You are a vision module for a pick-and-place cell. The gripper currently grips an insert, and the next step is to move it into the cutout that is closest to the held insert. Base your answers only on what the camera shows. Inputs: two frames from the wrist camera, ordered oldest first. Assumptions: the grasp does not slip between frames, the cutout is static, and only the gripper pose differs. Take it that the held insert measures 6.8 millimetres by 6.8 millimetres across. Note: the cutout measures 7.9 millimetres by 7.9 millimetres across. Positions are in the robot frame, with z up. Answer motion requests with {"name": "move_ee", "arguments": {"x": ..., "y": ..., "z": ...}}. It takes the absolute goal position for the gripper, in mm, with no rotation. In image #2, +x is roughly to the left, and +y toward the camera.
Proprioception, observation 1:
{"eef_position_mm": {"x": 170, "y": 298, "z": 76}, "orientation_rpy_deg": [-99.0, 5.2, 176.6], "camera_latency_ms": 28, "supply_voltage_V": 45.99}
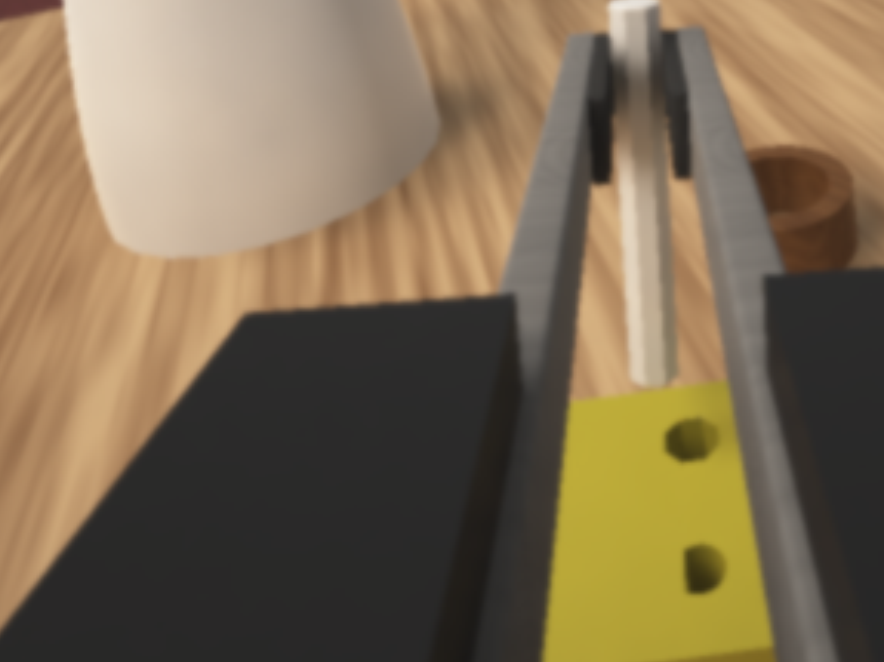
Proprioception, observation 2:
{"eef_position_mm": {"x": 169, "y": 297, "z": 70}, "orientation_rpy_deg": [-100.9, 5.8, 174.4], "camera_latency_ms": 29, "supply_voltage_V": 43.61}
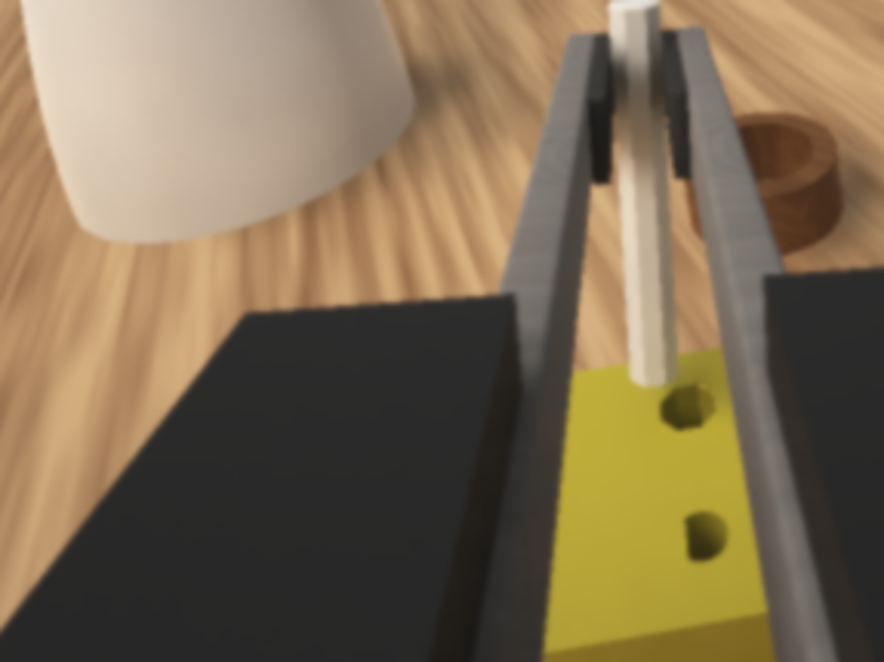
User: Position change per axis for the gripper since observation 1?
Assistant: {"x": -1, "y": -1, "z": -6}
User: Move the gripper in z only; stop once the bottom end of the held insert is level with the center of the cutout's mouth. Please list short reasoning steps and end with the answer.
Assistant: Now at {"x": 169, "y": 297, "z": 70}
Move by {"x": 0, "y": 0, "z": -5}
x: 169 + 0 = 169
y: 297 + 0 = 297
z: 70 - 5 = 65
=> {"name": "move_ee", "arguments": {"x": 169, "y": 297, "z": 65}}
